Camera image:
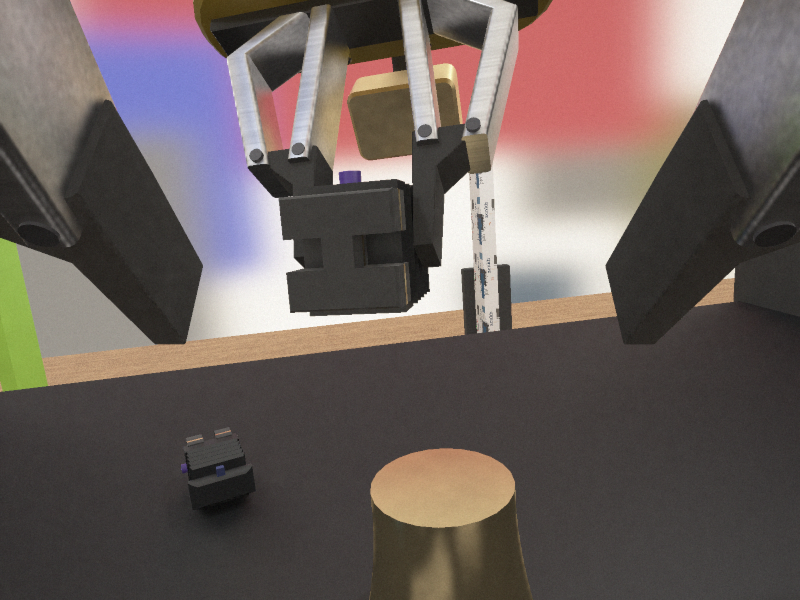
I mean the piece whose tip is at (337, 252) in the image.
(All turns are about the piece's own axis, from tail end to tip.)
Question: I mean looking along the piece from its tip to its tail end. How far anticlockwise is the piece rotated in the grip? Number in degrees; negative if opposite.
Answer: -2

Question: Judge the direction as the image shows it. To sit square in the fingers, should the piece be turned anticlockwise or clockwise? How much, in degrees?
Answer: anticlockwise, 2 degrees

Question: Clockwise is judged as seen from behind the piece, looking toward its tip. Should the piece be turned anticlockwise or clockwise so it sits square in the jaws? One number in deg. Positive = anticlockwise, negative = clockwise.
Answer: -2
